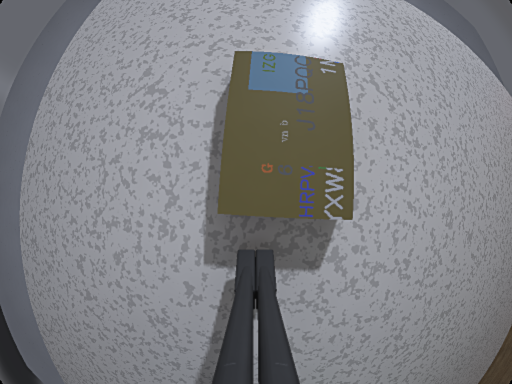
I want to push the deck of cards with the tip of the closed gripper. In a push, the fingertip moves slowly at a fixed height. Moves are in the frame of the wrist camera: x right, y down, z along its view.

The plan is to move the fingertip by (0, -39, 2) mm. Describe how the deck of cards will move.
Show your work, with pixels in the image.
The push goes from (255, 261) to (254, 185).
In the image, it goes mostly up.
The center of mass is at (289, 129).
The push's line passes left of the center of mass.
Pushing up, left of the center of mass, turns it clockwise.
Answer: It slides, and turns clockwise by about 5° (seen from above).

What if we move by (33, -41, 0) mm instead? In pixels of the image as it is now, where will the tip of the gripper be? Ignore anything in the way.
(319, 181)
